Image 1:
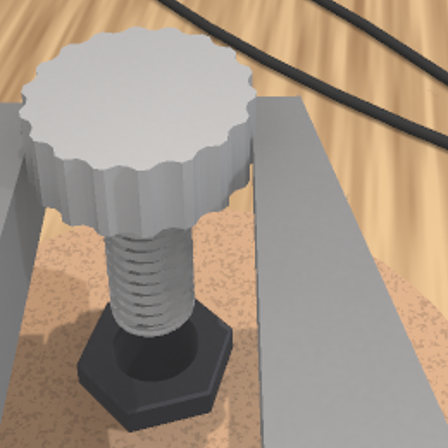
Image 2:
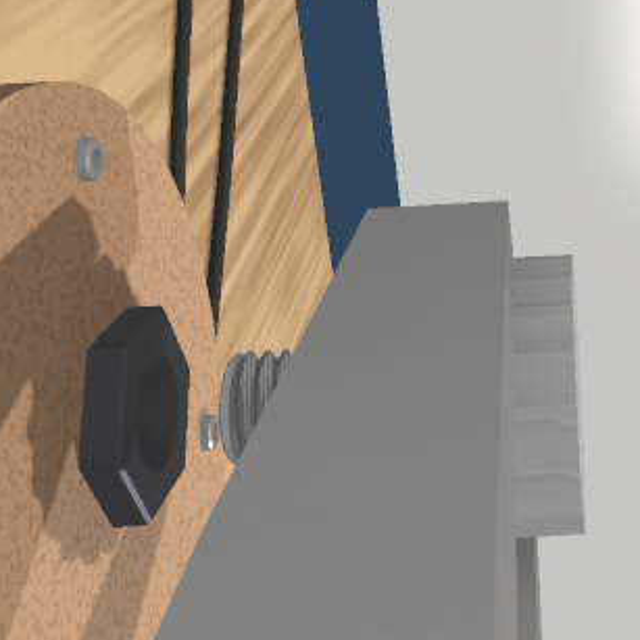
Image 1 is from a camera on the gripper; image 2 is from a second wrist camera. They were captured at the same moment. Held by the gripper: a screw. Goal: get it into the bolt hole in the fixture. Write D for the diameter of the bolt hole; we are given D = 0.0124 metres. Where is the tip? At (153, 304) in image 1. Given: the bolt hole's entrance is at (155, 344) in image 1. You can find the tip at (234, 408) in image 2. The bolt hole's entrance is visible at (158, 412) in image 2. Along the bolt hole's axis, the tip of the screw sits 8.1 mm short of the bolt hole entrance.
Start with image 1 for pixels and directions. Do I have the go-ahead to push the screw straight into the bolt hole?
Yes. It's lined up and straight, so push it straight in.
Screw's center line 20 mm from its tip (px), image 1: (145, 194)
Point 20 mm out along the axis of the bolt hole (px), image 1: (147, 240)
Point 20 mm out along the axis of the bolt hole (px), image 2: (346, 401)
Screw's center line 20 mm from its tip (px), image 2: (423, 398)
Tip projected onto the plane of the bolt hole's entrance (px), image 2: (158, 412)
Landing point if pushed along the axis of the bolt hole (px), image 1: (156, 344)
